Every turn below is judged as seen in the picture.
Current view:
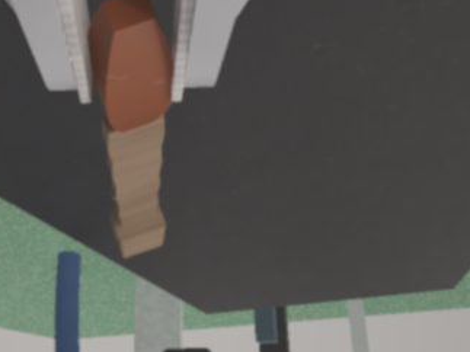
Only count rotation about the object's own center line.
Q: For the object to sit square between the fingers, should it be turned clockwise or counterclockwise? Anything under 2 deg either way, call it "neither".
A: Clockwise
